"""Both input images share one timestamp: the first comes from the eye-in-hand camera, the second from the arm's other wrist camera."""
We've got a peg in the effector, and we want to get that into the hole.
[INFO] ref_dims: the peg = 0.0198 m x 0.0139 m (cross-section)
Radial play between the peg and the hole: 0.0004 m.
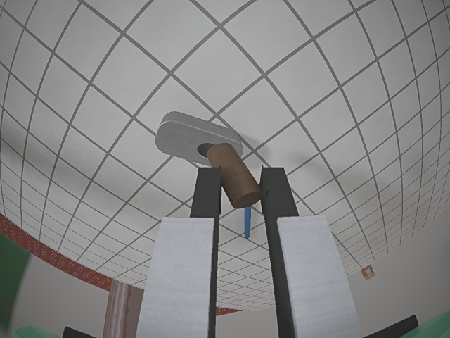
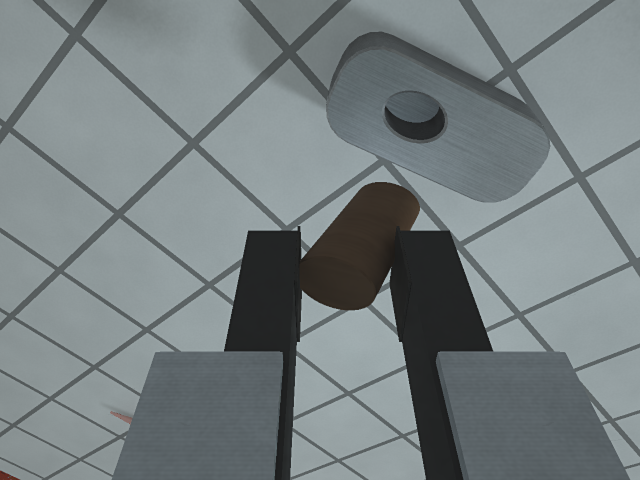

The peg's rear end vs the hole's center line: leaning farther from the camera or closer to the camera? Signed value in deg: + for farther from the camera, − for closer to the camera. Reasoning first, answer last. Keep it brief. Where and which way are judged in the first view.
Tip at (219, 151)
30 mm back along its center line: (237, 181)
If it were straight, that would be at (222, 180)
The difference has a component of 3.7 px farther from the camera
At about 1.26 px/mm, that's 3.7 / 1.26 = 2.9 mm
Its rear end leans asin(2.9 / 30) = 6° that way, so its tip points closer to the camera
Final answer: 6
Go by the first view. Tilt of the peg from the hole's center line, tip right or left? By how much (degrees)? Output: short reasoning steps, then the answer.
Tip at (219, 151)
30 mm back along its center line: (237, 181)
If it were straight, that would be at (222, 180)
The difference has a component of 15.8 px right
At about 1.7 px/mm, that's 15.8 / 1.7 = 9.3 mm
Its rear end leans asin(9.3 / 30) = 18° that way, so its tip points left
Final answer: Left, 18°
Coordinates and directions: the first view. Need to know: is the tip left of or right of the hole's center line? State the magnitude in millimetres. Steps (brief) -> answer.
Tip at (219, 151), hole at (209, 151)
Gap along the axis ≈ 25.3 mm
Pushed straight in, it lands at (218, 133)
Its miss has a component of 9.6 px right
Scale that way ≈ 1.22 px/mm
Offset = 9.6 / 1.22 = 7.9 mm
Final answer: Right, 7.9 mm
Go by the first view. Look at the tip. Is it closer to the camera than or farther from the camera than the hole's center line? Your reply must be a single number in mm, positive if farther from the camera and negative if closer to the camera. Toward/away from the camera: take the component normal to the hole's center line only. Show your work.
The first view: tip at (219, 151), hole at (209, 151)
The second view: tip at (387, 203), hole at (414, 117)
Let g be the gap along the axis, d the offset away from the first view's camera, and s the offset to the right in the first view
s ≈ 7.9 mm
In the first view it looks -0.4 mm out along the axis: 0.56 g + 0.83 d - 0.03 s = -0.4
In the second view it looks 22.4 mm out along the axis: 0.39 g - 0.87 d - 0.29 s = 22.4
Solving: g = 25.1 mm, d = -17.1 mm
Final answer: -17.1
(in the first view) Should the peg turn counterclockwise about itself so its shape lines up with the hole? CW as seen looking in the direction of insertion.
No
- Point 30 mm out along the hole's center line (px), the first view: (209, 174)
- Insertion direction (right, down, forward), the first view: [-0.08, -0.64, 0.77]
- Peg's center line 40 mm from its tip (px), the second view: (341, 272)
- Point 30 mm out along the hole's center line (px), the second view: (423, 160)
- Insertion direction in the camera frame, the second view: [0.08, -0.59, 0.80]
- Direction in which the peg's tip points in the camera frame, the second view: [0.38, -0.46, 0.80]
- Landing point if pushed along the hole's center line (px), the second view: (385, 164)
